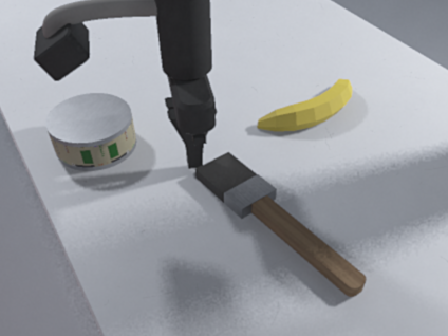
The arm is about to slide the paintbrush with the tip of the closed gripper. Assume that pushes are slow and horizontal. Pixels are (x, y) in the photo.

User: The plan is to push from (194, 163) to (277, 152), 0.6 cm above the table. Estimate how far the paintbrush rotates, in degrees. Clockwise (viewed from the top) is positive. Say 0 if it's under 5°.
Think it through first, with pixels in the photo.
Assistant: In the photo, it goes mostly right.
The center of mass is at (264, 208).
The push's line passes above the center of mass.
Pushing right, above the center of mass, turns it clockwise.
Answer: 20
